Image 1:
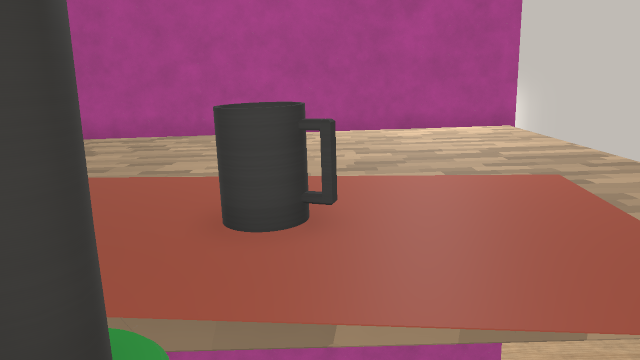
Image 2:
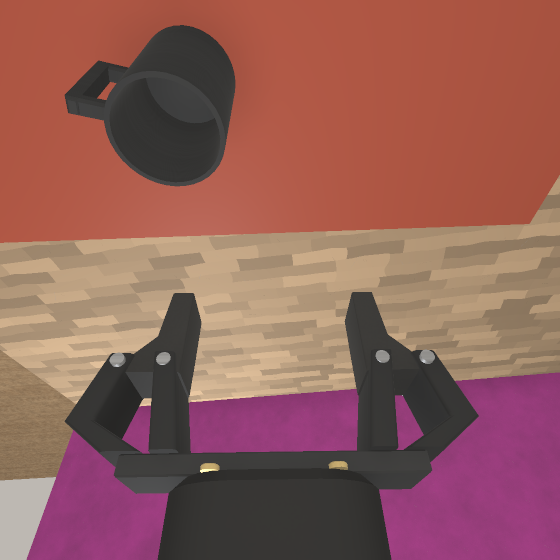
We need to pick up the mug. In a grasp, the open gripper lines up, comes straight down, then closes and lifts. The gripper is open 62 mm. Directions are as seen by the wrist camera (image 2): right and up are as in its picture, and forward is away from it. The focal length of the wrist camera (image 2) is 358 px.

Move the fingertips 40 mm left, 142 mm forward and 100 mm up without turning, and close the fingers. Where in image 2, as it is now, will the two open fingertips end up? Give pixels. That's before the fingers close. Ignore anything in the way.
(188, 171) and (265, 171)

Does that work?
No.

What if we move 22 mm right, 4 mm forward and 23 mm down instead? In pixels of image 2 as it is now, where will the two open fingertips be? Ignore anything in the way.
(251, 361) and (397, 360)

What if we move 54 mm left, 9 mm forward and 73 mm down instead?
(79, 473) and (220, 471)

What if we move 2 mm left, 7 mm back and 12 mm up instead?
(188, 278) and (345, 278)

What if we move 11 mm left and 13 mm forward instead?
(179, 306) and (317, 305)

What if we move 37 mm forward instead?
(214, 303) and (334, 302)

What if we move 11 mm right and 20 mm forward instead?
(230, 305) and (362, 304)

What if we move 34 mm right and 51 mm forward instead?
(280, 301) and (391, 300)

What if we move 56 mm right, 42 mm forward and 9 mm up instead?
(322, 285) and (438, 284)
